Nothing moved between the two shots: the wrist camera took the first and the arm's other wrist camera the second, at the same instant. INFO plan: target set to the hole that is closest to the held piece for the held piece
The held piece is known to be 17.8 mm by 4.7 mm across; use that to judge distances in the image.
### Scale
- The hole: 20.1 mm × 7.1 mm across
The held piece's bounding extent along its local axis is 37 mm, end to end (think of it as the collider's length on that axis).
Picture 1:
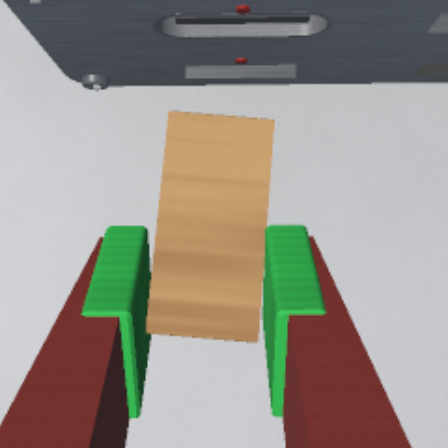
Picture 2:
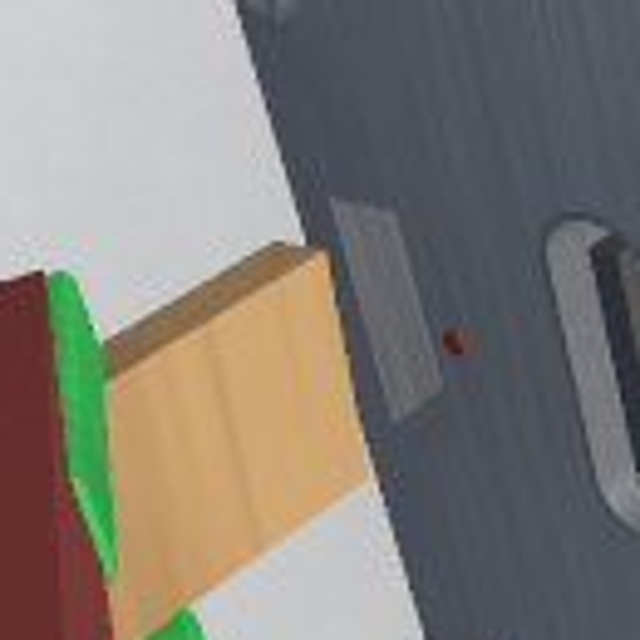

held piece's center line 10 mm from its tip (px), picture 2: (223, 425)
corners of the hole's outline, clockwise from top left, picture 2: (328, 197), (395, 212), (459, 447), (393, 424)
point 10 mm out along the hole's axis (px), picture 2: (296, 392)
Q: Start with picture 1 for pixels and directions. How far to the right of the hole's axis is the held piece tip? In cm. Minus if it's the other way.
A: -0.34
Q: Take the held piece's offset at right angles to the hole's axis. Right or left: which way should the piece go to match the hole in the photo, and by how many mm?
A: Right, 3.4 mm
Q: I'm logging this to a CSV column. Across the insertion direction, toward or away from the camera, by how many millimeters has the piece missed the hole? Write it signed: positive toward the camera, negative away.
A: 3.8
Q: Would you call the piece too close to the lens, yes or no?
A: Yes
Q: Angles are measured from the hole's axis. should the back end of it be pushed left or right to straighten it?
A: right
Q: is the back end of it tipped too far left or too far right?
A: left
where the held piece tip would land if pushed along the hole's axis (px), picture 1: (221, 64)
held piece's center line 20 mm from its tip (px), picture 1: (211, 234)
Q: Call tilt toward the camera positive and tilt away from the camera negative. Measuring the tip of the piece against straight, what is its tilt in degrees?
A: -6°
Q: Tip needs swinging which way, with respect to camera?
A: Toward the camera.
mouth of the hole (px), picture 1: (241, 71)
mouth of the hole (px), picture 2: (394, 324)
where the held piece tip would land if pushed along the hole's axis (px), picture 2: (420, 293)
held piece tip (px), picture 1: (221, 119)
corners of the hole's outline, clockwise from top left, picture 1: (182, 65), (300, 64), (296, 77), (185, 78)
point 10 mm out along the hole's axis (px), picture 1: (241, 127)
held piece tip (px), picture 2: (324, 359)
